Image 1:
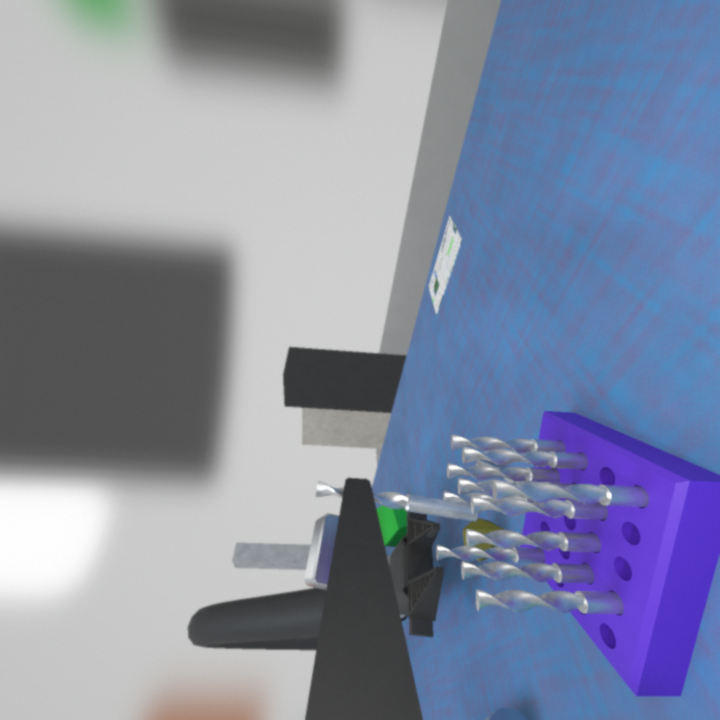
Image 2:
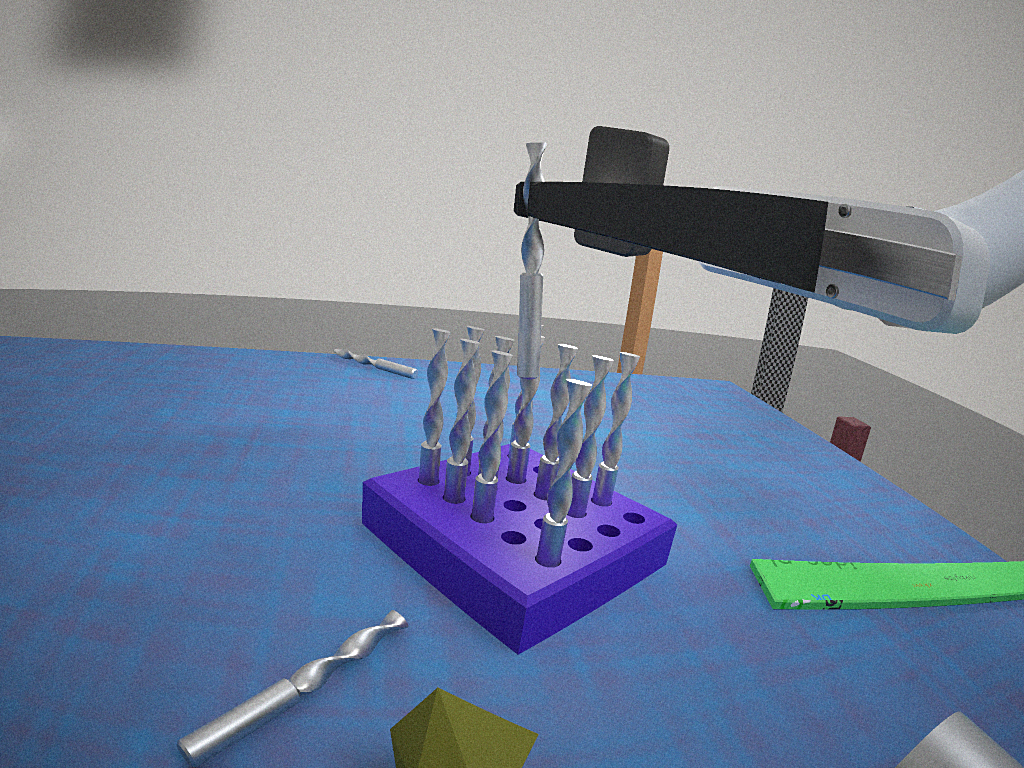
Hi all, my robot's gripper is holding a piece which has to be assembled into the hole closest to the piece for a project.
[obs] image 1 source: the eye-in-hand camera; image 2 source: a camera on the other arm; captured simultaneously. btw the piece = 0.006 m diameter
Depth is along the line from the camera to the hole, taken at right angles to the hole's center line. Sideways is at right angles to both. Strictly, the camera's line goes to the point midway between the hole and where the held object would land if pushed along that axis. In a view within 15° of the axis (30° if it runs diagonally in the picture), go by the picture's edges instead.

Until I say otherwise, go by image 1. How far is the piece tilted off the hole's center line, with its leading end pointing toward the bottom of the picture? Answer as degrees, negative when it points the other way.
6
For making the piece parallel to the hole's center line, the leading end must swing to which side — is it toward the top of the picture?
Yes
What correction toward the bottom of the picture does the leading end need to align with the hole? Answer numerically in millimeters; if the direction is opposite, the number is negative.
2
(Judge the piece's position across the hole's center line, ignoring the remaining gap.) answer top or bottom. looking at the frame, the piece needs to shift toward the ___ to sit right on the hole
bottom
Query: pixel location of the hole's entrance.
(569, 521)
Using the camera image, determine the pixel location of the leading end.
(476, 513)
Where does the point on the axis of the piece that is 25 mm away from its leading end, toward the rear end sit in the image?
(412, 503)
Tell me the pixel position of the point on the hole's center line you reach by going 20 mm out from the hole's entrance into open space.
(520, 519)
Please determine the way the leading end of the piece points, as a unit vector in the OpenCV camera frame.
[0.98, 0.17, 0.06]
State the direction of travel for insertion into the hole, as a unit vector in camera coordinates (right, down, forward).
[0.99, 0.07, 0.08]
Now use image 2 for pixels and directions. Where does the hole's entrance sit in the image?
(514, 505)
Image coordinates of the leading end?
(527, 377)
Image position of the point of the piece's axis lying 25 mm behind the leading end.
(531, 282)
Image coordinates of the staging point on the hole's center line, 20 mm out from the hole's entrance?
(524, 441)
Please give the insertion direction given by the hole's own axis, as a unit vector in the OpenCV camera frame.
[-0.12, 0.95, 0.29]
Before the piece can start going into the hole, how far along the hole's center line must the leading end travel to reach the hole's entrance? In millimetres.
38 mm
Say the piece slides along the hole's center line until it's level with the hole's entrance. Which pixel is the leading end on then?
(510, 503)
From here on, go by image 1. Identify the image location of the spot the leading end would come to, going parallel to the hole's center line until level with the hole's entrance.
(570, 516)
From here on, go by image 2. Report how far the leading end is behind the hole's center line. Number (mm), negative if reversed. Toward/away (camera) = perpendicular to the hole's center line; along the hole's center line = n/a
1
